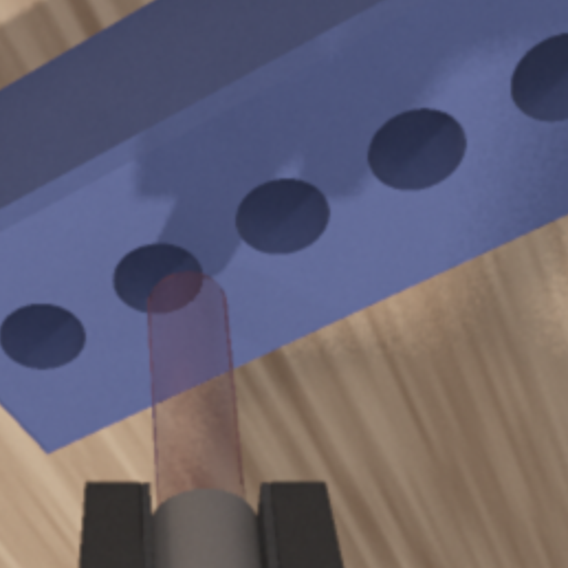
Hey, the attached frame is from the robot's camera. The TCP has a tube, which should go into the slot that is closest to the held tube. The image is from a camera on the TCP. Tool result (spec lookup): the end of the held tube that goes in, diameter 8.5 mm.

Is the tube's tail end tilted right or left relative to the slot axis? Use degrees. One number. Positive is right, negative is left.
0

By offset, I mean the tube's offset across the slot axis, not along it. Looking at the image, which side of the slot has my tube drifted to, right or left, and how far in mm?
Right, 3 mm

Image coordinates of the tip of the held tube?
(186, 299)

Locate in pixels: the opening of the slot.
(158, 279)

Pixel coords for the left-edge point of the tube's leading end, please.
(151, 301)

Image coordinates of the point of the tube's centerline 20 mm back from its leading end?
(196, 431)

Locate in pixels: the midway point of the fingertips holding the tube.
(202, 523)

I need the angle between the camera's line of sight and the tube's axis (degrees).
40 degrees

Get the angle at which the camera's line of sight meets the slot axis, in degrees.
40 degrees

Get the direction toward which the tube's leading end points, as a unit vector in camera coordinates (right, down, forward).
[-0.01, -0.77, 0.64]

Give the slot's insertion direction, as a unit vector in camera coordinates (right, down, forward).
[0.00, -0.77, 0.64]

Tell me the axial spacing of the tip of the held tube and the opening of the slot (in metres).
0.005 m

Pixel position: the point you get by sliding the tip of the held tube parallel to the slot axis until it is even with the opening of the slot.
(184, 269)

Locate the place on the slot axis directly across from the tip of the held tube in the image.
(159, 309)
